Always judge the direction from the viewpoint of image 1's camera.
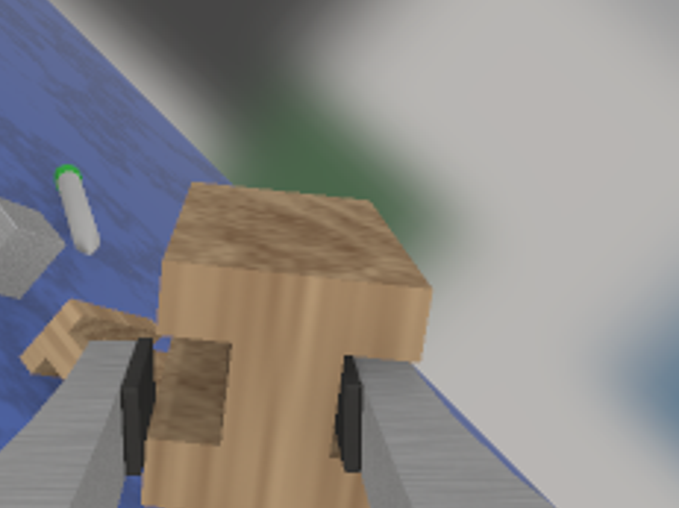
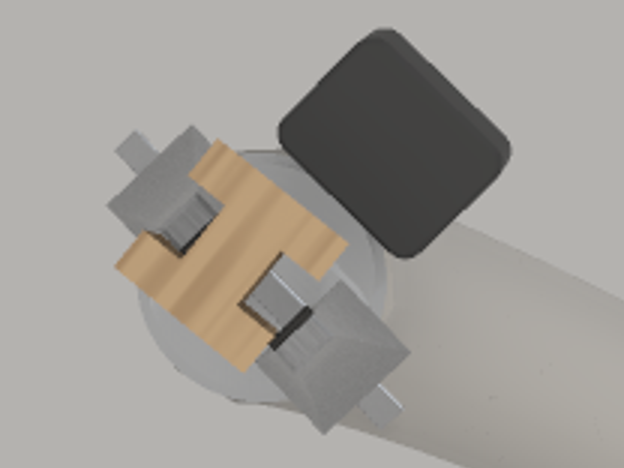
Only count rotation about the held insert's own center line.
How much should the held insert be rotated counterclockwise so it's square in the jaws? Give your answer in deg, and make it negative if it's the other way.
+7
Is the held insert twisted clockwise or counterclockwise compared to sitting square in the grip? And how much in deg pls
7° clockwise
